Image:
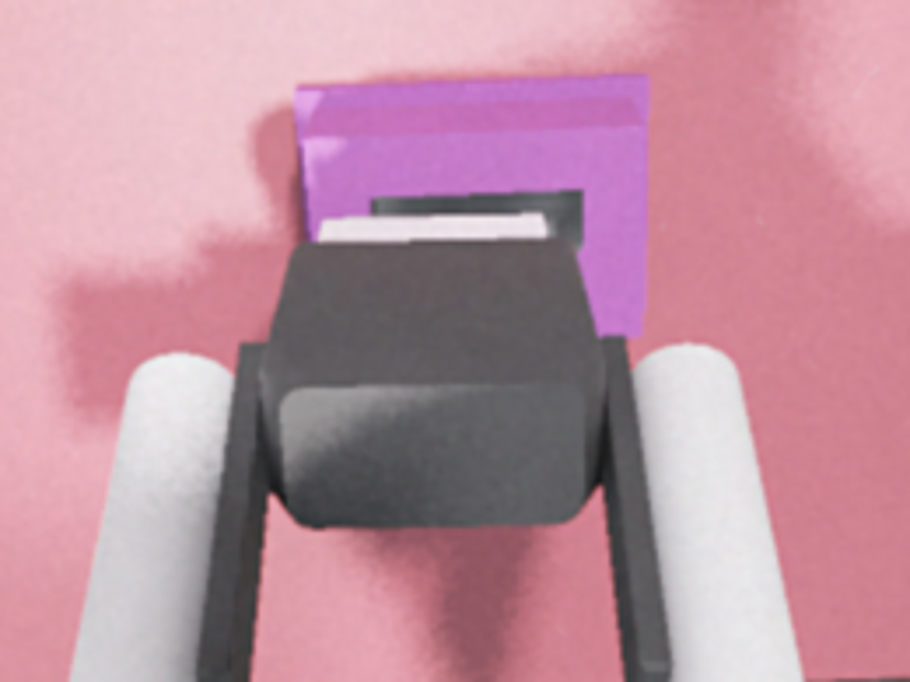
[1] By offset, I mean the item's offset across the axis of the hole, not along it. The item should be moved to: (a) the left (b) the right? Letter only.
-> b

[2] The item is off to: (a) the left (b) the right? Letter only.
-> a

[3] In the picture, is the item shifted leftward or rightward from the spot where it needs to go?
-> It's shifted leftward.

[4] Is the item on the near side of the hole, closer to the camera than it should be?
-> No
